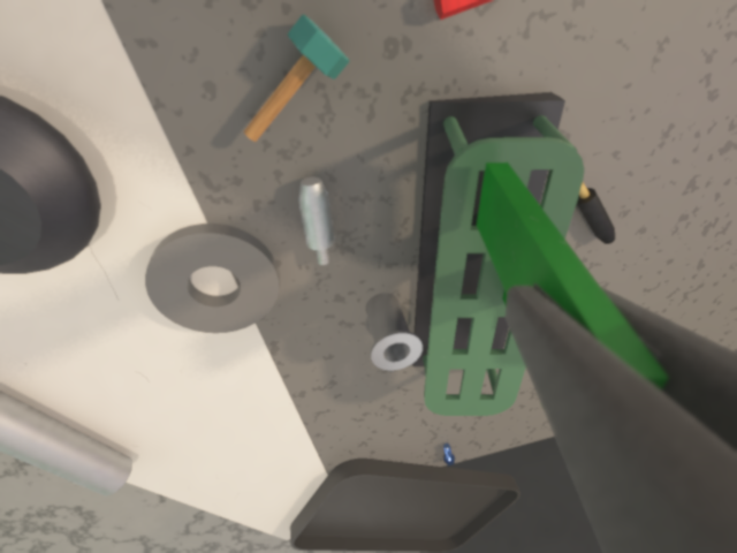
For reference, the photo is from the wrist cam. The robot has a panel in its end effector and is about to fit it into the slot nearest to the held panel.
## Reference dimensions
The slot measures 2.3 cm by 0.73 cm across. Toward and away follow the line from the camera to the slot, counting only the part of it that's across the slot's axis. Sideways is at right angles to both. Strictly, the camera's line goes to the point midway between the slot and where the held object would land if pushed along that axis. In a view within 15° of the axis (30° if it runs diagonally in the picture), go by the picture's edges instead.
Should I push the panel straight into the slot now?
No. Swing the panel's back end 2 degrees left, pivoting on its tip. Move the panel 2.7 mm left and 4.4 mm away from the camera. Then push it straight in.

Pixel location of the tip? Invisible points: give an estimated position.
[491, 195]

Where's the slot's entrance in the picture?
[484, 201]

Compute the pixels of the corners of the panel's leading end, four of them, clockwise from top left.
[485, 162], [507, 161], [496, 225], [476, 226]

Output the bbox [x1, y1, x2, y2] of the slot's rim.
[470, 170, 501, 230]

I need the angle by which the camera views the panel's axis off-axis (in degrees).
30

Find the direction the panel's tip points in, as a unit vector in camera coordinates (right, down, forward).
[-0.01, -0.58, 0.81]

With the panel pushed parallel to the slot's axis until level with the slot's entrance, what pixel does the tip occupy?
[487, 188]

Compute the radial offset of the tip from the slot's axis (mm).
5.1
